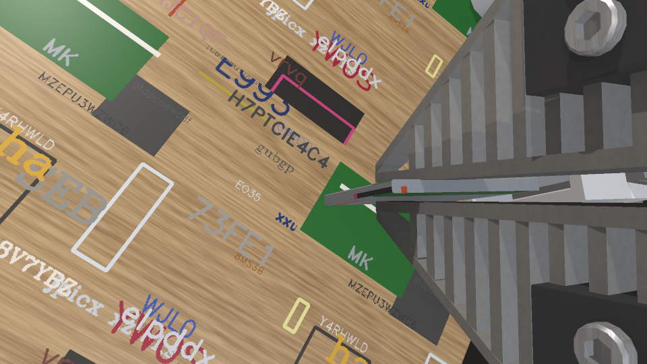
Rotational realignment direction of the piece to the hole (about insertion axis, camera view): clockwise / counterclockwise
counterclockwise
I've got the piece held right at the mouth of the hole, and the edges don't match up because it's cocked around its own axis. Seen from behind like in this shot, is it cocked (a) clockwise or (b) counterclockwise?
a
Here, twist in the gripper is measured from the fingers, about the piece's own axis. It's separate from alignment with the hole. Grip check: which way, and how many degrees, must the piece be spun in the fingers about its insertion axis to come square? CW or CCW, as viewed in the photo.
CW 5°
